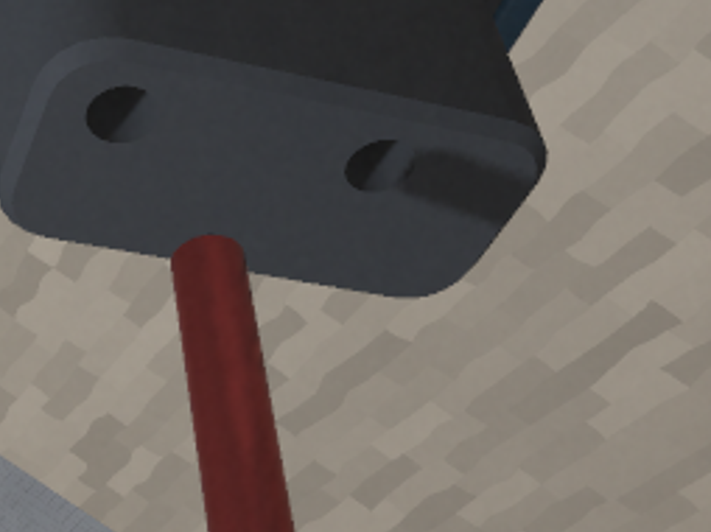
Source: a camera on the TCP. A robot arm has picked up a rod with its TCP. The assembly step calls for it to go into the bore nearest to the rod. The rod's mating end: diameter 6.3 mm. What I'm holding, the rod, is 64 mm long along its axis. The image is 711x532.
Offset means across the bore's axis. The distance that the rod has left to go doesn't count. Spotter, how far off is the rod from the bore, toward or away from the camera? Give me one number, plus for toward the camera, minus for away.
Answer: +1.3 mm
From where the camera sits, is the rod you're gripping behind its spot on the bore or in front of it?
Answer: In front
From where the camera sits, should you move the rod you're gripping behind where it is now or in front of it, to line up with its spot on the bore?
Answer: Behind
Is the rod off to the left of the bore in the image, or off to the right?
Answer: It's off to the right.
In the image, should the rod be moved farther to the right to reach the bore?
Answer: No
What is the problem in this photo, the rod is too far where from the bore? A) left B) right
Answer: B
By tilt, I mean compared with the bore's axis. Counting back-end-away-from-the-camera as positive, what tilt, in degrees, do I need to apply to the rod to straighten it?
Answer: -3.1 degrees
